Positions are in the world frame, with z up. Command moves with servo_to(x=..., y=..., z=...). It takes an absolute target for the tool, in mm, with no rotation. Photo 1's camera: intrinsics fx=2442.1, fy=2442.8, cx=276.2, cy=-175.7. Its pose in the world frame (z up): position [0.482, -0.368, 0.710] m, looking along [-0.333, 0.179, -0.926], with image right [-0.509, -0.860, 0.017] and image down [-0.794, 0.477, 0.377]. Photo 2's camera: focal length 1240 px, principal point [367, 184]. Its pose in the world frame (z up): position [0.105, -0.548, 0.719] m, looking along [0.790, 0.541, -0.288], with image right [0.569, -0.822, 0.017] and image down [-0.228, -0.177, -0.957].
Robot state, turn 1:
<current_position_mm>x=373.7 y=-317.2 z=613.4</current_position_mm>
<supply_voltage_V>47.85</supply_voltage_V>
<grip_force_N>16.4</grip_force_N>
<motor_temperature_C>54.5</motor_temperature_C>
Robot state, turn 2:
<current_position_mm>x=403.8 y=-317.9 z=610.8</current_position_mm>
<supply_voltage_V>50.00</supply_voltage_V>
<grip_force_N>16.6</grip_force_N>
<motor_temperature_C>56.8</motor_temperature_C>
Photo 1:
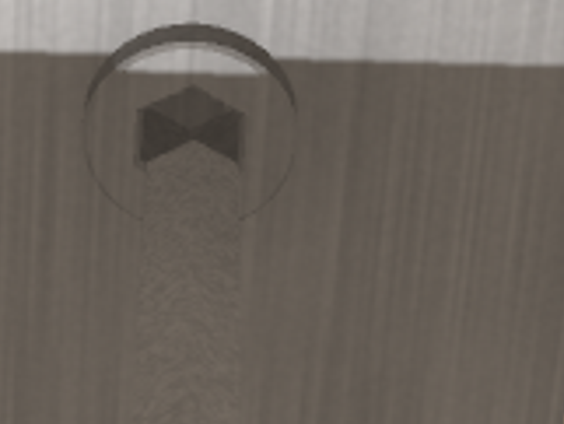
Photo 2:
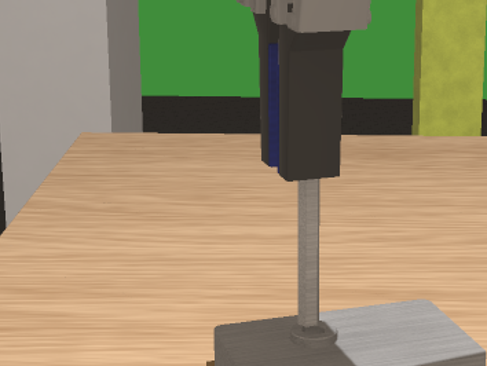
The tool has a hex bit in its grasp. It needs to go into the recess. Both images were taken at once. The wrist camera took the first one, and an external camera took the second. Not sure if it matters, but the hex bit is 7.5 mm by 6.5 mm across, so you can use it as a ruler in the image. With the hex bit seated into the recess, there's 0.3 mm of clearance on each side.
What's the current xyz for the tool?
x=403.8 y=-317.9 z=610.8
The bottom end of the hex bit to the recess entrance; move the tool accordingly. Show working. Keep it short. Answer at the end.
Now at x=403.8 y=-317.9 z=610.8
Move by x=1.9 y=-0.9 z=-2.4
x: 403.8 + 1.9 = 405.7
y: -317.9 - 0.9 = -318.8
z: 610.8 - 2.4 = 608.4
=> servo_to(x=405.7, y=-318.8, z=608.4)
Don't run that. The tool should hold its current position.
servo_to(x=403.8, y=-317.9, z=610.8)
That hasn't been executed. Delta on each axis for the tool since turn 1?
x=30.1 y=-0.7 z=-2.6
